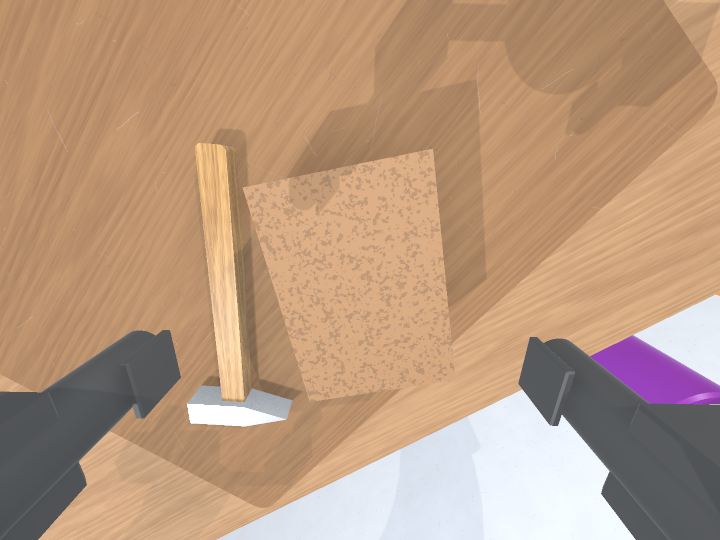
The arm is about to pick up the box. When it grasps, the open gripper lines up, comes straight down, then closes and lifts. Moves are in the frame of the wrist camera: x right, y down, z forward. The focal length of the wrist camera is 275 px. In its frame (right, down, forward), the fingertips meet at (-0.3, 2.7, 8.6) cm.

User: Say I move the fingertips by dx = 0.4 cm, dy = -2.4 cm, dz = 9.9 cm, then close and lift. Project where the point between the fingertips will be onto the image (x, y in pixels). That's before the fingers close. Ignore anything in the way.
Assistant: (361, 275)

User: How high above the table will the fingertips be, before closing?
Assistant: 3.6 cm

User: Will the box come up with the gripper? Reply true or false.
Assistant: true
